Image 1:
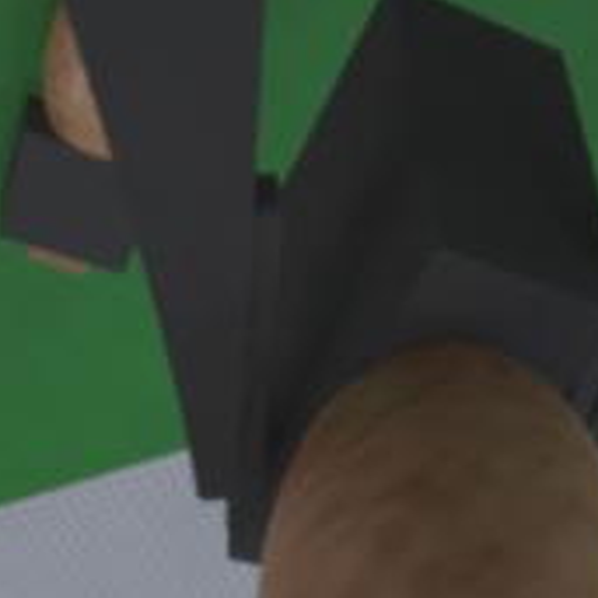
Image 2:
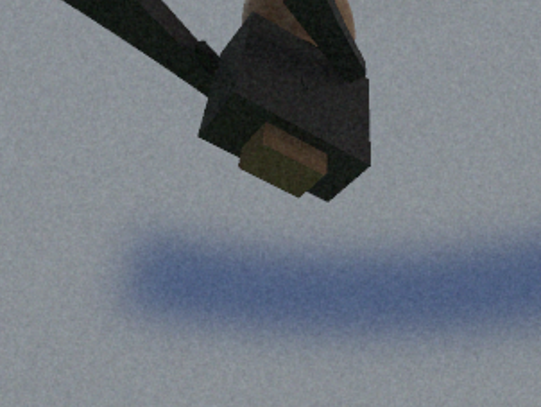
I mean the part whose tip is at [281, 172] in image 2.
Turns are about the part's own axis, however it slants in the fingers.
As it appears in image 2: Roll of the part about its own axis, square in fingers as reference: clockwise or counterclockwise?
Counterclockwise
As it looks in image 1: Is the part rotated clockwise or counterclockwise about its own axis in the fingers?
Clockwise
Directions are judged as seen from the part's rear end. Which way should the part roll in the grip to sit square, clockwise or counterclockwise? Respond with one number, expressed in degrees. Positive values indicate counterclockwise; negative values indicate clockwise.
22
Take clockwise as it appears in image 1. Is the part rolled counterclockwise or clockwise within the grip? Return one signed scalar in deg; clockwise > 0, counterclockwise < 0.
22
